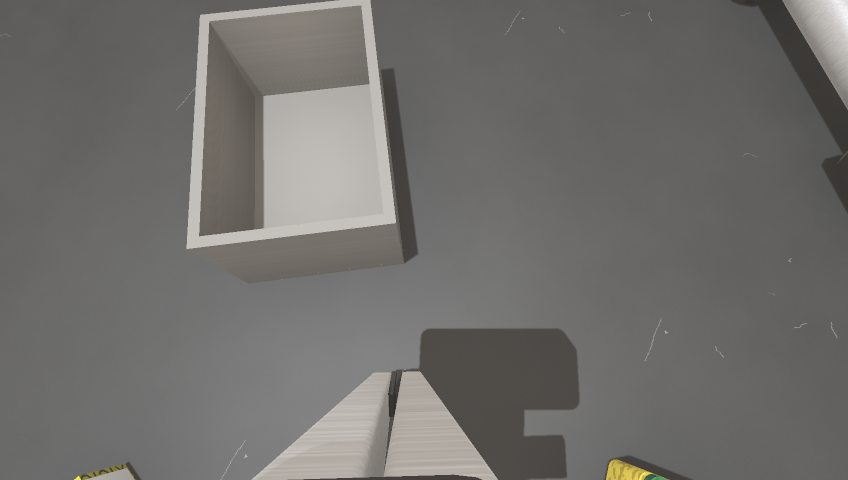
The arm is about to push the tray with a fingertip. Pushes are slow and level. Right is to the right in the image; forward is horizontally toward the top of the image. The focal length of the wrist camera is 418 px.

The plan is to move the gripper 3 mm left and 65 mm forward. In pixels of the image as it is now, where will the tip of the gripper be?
(393, 202)

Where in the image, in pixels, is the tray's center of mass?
(310, 151)

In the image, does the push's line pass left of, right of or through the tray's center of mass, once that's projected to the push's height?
Right of it

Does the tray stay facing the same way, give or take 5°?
No

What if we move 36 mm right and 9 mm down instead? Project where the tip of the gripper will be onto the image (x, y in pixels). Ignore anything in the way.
(502, 381)

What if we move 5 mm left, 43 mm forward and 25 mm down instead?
(391, 274)

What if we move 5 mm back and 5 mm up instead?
(397, 397)

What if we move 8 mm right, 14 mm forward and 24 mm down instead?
(421, 344)

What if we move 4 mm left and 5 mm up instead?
(385, 381)

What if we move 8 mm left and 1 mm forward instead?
(372, 379)
